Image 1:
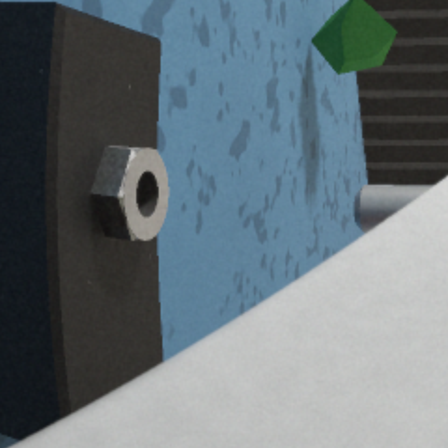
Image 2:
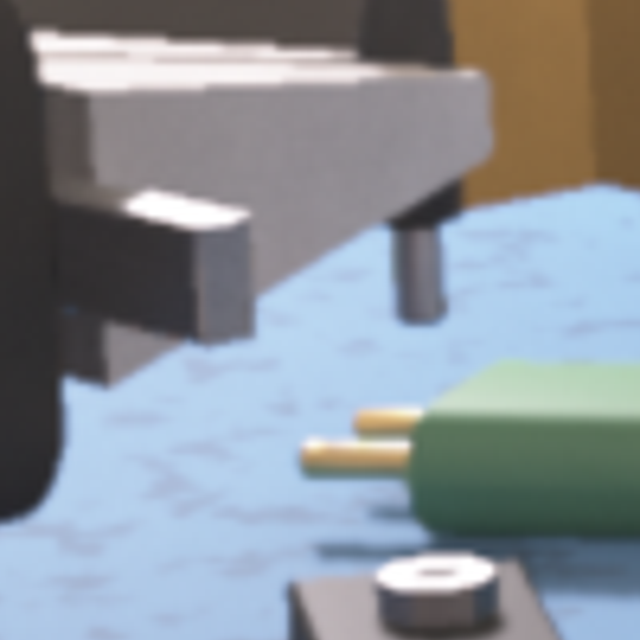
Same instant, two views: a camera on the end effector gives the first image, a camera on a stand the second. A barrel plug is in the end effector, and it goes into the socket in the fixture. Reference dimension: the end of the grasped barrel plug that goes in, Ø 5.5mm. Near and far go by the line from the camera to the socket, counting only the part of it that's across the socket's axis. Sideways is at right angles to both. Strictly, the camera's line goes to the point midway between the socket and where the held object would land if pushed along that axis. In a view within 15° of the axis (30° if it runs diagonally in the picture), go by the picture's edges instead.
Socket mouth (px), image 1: [147, 194]
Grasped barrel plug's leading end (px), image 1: [357, 208]
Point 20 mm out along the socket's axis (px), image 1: [302, 206]
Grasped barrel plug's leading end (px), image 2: [421, 323]
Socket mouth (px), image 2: [436, 573]
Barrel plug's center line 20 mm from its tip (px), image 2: [410, 131]
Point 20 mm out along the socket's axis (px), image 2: [425, 384]
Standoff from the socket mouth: 0.0264 m
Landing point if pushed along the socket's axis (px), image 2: [435, 573]
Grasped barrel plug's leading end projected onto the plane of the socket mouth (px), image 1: [147, 194]
